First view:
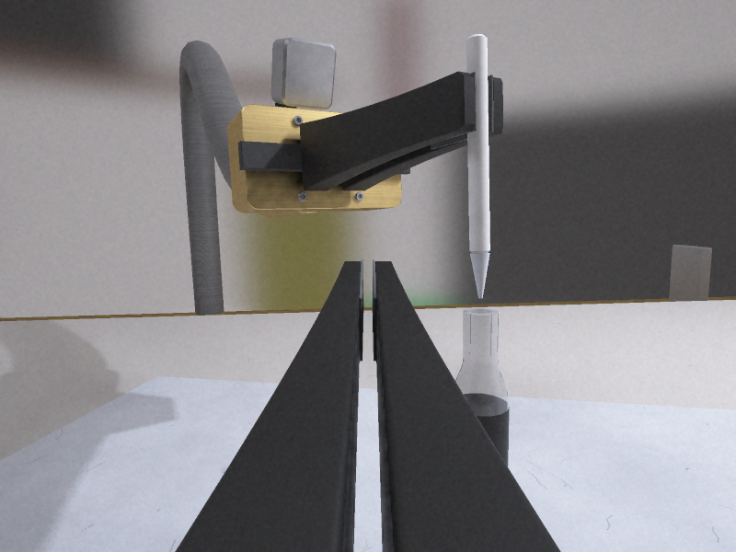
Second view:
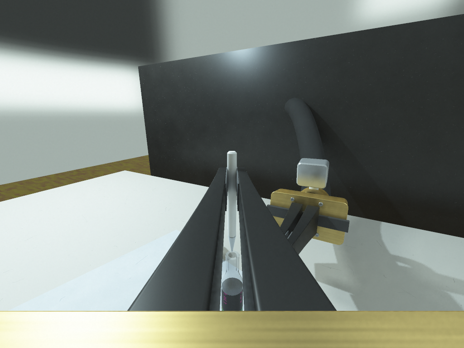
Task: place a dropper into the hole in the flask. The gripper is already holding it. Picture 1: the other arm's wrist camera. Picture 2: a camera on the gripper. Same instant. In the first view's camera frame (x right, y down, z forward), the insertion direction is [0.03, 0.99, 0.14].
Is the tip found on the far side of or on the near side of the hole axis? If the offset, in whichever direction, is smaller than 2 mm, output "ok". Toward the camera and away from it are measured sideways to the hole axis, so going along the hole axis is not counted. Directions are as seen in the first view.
ok
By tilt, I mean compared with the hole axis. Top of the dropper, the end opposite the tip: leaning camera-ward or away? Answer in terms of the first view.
Away
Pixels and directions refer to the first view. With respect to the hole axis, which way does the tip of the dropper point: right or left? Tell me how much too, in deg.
Right, 1°
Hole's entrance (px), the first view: (480, 311)
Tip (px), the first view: (480, 298)
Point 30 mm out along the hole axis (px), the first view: (481, 220)
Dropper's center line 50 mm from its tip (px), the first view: (478, 145)
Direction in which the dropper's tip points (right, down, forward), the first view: [0.04, 0.99, 0.10]
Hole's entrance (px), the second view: (232, 254)
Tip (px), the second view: (231, 251)
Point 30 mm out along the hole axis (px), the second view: (232, 222)
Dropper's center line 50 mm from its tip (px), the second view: (231, 195)
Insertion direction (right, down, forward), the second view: [0.00, 0.96, 0.28]
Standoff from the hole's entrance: 4.3 mm
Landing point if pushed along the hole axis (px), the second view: (231, 255)
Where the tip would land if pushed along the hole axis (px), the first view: (480, 310)
